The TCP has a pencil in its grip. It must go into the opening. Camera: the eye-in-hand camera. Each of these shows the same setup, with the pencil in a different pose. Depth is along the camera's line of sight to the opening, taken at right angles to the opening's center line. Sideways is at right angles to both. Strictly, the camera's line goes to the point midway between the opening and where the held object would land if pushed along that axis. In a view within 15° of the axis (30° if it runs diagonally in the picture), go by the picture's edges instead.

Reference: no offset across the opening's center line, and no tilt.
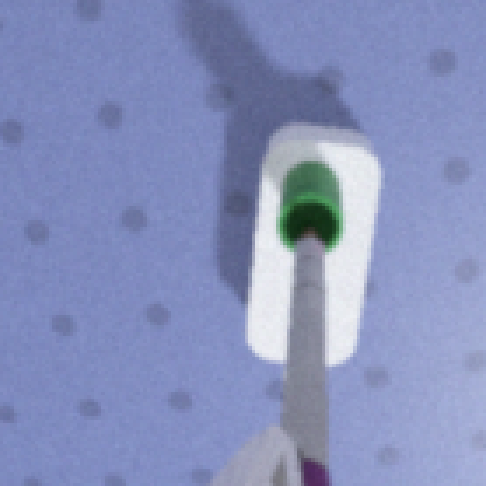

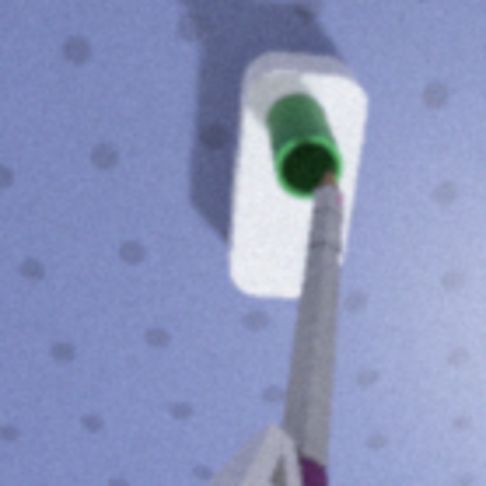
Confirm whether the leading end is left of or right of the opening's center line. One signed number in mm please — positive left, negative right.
-5.3
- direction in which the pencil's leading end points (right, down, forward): [0.06, -0.38, 0.92]

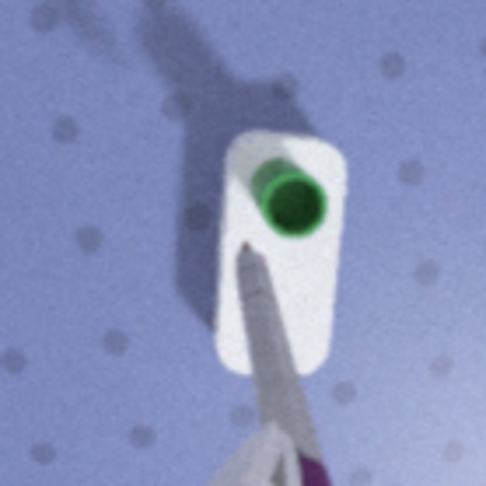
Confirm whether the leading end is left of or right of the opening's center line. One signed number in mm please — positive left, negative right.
+13.6
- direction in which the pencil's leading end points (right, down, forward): [-0.15, -0.20, 0.97]

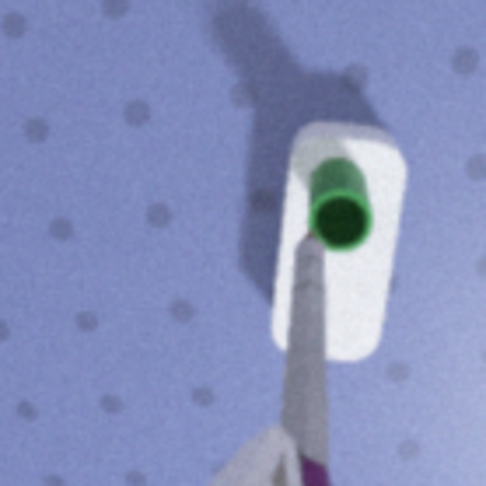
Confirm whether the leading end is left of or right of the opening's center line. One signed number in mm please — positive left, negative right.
+8.1
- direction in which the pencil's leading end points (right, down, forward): [0.01, -0.23, 0.97]

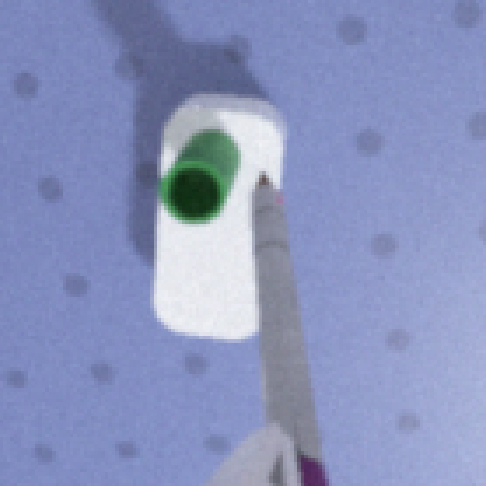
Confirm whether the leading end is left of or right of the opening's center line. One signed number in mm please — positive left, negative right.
-14.3
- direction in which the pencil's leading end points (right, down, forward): [-0.10, -0.37, 0.92]

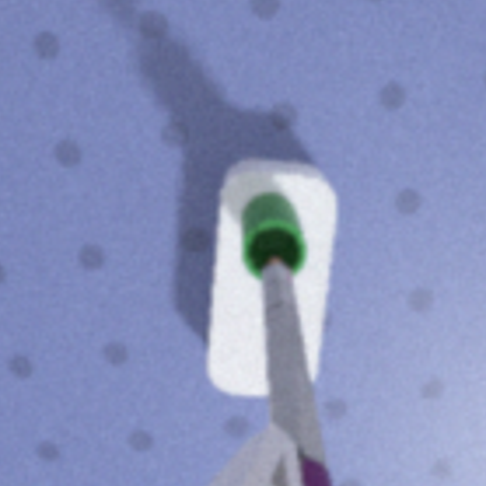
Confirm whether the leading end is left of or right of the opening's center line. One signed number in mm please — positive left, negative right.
+0.3
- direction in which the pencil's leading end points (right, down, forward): [-0.08, -0.16, 0.98]

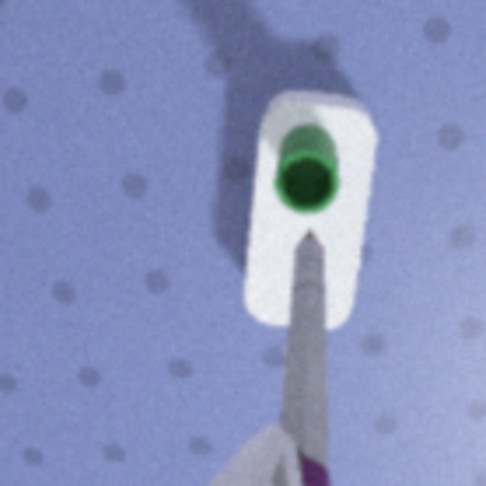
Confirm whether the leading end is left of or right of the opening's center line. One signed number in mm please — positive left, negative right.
-1.5
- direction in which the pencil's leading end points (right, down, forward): [0.01, -0.23, 0.97]

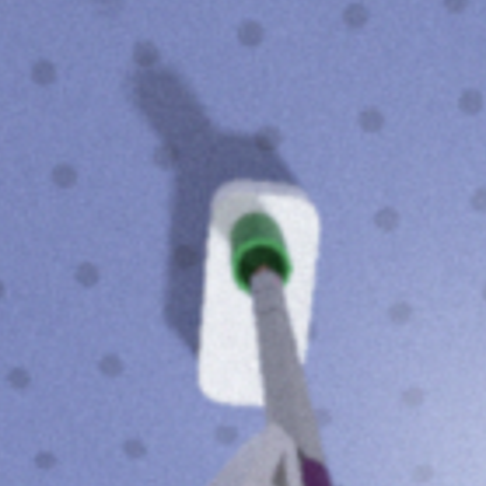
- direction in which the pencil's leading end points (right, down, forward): [-0.11, -0.13, 0.98]
